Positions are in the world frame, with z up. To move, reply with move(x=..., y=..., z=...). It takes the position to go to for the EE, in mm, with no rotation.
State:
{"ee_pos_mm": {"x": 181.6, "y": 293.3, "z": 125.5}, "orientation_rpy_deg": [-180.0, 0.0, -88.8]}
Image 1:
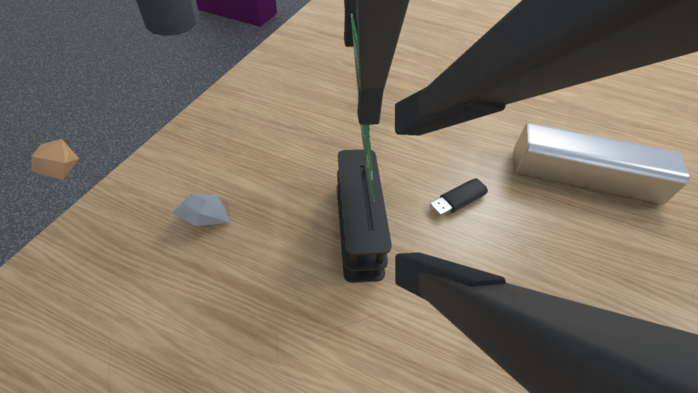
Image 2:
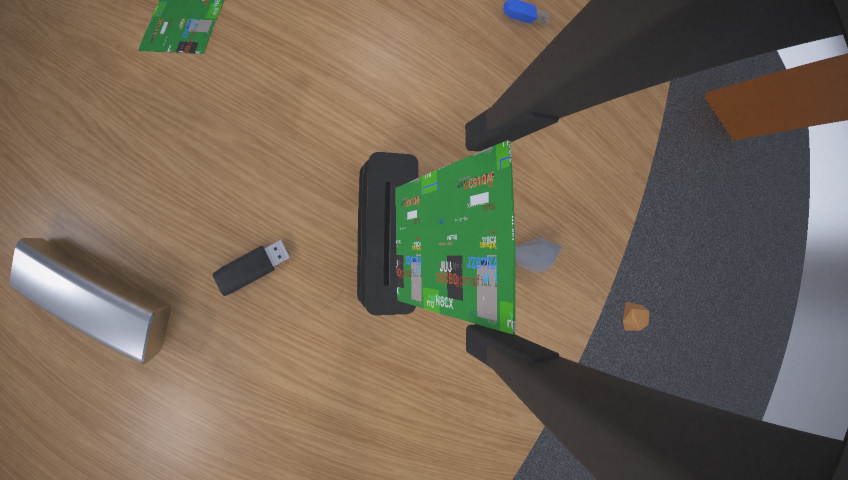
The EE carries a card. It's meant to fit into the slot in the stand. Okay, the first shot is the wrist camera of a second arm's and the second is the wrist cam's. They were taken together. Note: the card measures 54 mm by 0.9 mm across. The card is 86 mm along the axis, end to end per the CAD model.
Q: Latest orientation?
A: [-180.0, 0.0, -88.8]
